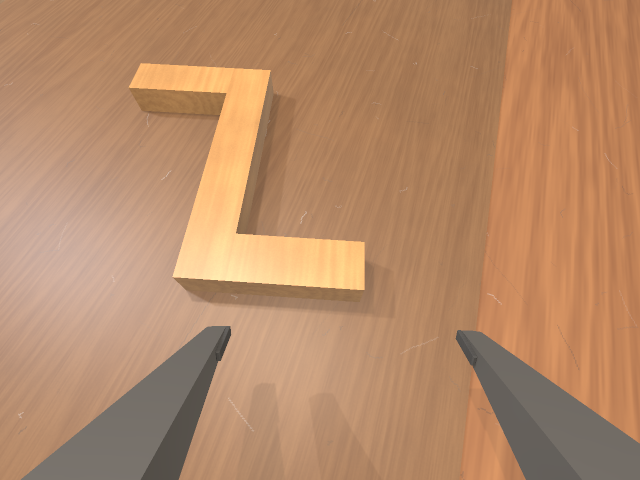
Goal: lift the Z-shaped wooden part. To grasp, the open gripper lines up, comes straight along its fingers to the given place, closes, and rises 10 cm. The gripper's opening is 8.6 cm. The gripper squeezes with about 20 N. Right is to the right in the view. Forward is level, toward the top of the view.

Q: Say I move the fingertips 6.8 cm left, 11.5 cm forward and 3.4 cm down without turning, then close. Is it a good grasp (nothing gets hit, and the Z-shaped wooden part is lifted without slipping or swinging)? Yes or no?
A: Yes

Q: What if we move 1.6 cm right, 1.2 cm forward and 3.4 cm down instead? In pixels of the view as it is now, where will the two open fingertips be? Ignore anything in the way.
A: (281, 320) and (456, 323)

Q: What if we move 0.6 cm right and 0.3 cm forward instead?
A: (248, 322) and (471, 326)
